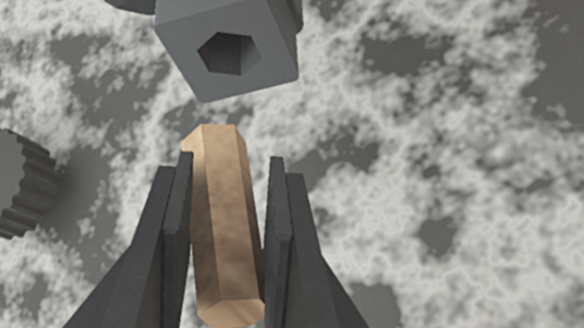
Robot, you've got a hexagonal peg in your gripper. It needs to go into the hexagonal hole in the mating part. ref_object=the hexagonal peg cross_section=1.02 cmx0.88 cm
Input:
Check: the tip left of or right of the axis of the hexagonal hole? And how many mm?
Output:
2.5 mm left
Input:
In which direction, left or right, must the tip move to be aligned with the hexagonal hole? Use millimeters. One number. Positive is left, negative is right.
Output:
-2.5
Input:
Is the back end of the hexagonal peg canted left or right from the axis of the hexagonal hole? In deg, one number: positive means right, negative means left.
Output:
6.2
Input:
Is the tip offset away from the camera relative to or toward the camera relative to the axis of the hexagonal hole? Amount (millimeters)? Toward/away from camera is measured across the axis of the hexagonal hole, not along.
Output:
1.3 mm toward
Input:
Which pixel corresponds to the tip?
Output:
(213, 142)
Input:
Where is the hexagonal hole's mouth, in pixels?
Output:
(229, 54)
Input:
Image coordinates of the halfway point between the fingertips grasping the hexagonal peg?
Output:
(229, 206)
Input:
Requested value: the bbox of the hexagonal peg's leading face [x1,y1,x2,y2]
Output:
[182, 124, 244, 159]
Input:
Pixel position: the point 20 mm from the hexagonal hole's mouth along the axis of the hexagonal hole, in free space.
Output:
(229, 148)
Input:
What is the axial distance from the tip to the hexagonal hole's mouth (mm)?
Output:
19.8
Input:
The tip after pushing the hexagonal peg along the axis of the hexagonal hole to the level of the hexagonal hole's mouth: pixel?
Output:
(214, 48)
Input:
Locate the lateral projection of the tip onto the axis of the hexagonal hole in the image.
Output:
(229, 147)
